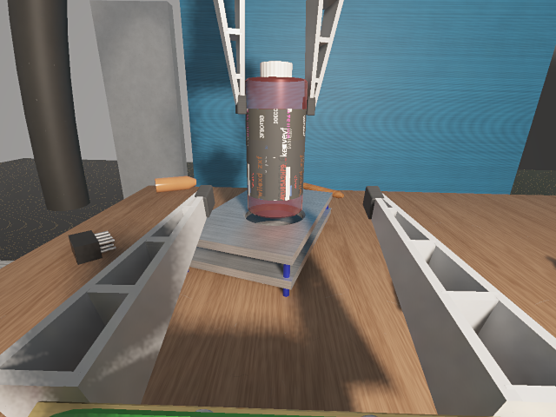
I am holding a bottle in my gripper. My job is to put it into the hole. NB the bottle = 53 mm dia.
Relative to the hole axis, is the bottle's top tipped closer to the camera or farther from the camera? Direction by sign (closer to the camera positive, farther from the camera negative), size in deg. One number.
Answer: 0
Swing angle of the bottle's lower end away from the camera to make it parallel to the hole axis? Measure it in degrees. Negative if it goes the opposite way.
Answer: 0
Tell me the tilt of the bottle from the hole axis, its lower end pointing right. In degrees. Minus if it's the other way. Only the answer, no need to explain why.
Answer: 0
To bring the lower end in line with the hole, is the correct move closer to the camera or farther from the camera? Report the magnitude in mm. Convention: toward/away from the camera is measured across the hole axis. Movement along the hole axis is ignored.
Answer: Unclear from this view: somewhere between 4.0 mm closer and 8.0 mm farther. I'd look again from closer, or from another side.
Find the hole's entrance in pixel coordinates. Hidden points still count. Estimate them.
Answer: (274, 213)
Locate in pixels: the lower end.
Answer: (275, 209)
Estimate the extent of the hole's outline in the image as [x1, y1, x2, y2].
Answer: [245, 204, 303, 224]
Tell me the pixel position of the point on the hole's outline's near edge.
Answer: (273, 224)
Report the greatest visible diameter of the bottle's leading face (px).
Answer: 50
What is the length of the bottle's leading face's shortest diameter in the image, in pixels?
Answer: 17
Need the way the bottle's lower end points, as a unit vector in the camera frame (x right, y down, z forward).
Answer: [-0.01, 0.94, 0.34]
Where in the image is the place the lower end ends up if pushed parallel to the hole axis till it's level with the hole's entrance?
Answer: (275, 213)
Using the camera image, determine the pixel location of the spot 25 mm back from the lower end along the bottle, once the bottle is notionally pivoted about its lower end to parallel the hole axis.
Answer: (275, 184)
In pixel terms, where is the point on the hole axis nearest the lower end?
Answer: (274, 209)
